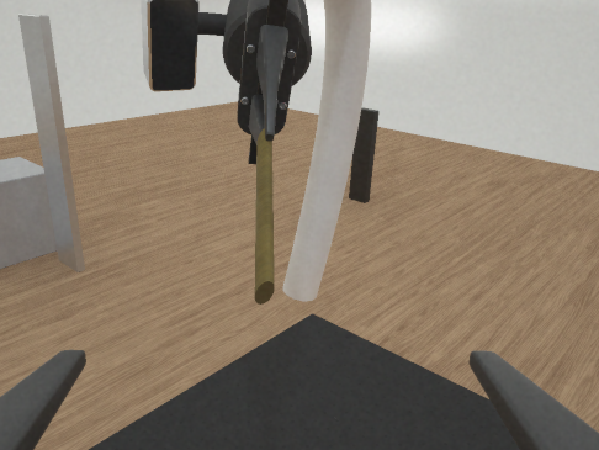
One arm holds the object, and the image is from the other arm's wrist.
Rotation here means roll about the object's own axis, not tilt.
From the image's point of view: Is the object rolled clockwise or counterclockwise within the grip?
Clockwise
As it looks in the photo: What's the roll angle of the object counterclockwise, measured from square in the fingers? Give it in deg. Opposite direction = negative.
-7
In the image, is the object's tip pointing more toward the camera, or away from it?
Toward
